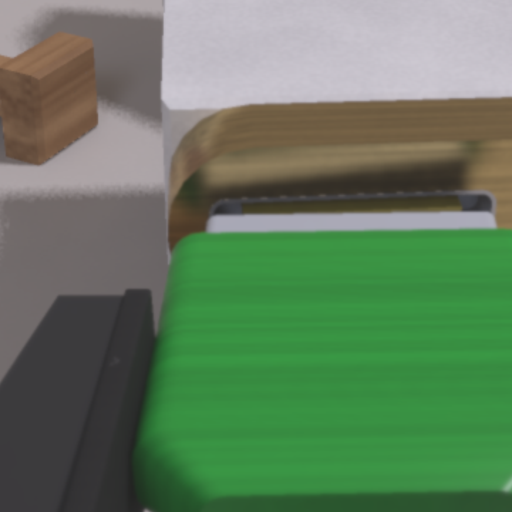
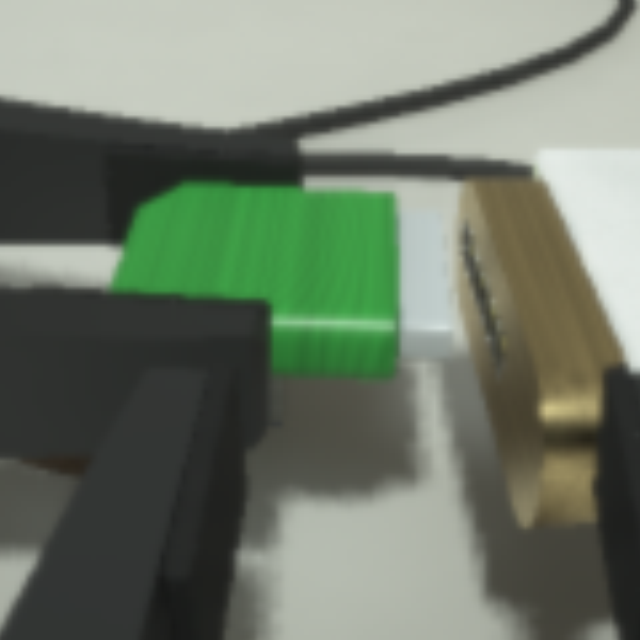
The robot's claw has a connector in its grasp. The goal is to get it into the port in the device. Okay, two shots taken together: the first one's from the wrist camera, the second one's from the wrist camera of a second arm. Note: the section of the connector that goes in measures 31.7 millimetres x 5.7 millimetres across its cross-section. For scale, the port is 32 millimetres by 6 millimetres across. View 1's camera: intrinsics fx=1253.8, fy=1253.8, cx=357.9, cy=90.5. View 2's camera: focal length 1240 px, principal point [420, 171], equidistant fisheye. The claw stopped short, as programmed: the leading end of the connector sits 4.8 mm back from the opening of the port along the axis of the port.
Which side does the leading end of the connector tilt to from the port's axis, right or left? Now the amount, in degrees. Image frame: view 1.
5° right
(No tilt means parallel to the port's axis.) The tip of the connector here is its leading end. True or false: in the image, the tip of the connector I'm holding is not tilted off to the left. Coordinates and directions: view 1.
True
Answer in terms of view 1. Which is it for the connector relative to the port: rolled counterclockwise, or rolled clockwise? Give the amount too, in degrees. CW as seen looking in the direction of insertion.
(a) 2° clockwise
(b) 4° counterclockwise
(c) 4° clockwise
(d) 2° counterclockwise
d
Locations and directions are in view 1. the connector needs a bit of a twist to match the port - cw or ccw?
cw
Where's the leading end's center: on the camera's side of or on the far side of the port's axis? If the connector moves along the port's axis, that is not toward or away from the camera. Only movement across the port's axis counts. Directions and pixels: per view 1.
Camera's side
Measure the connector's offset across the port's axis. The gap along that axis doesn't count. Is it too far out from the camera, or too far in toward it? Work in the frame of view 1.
Too far in toward the camera, 1 mm.
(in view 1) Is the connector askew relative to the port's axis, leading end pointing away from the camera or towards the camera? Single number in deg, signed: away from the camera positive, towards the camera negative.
+1
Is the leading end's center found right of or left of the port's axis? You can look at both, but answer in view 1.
Left
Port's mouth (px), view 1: [354, 220]
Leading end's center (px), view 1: [351, 234]
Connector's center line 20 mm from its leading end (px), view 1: [355, 346]
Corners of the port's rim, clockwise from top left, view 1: [213, 203], [493, 193], [488, 237], [214, 248]
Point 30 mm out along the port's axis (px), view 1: [393, 391]
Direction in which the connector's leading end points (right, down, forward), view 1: [-0.03, -0.44, 0.90]
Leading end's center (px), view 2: [445, 280]
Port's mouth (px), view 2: [481, 291]
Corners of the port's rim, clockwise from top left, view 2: [464, 214], [505, 341], [500, 380], [461, 250]
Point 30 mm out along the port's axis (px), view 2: [256, 296]
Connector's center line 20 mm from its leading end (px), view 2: [295, 275]
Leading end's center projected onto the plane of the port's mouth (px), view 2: [480, 280]
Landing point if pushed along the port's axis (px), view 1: [346, 211]
